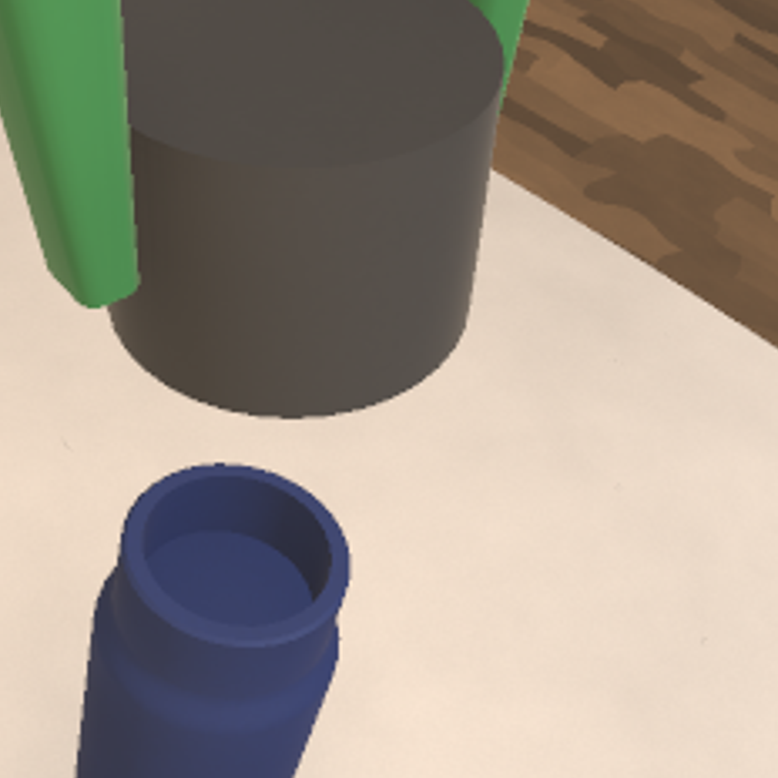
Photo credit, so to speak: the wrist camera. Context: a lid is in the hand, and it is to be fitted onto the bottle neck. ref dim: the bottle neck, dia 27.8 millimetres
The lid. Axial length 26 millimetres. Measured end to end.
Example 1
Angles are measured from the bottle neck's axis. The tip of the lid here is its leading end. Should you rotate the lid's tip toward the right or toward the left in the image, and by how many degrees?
Toward the left, 9.0°
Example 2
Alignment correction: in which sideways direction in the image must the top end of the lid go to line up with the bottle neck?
Right
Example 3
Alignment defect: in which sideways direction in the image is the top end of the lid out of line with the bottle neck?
Left
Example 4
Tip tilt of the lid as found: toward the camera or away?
As found, the tip is tilted 3.7° away from the camera.
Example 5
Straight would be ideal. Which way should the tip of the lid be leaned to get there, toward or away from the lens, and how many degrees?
Toward the lens, 3.7°
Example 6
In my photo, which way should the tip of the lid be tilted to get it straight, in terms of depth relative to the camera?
Toward the camera
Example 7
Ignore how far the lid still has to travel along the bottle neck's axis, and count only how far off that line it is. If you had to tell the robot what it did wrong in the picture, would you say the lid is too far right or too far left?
I'd say it's too far left.
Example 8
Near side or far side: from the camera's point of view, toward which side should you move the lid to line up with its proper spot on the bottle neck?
Far side
